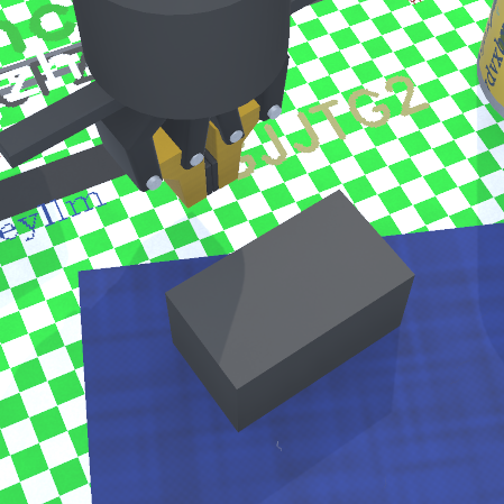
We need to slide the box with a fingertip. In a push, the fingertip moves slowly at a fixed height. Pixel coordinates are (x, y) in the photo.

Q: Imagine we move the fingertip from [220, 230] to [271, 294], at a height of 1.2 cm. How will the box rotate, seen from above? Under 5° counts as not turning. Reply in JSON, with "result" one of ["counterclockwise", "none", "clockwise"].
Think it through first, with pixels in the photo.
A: In the photo, it goes mostly down.
The center of mass is at [289, 310]. Projected to the push's height, it's at [288, 318].
The push's line passes through the center of mass.
Pushing down, through the center of mass, slides it with almost no turn.
Answer: {"result": "none"}
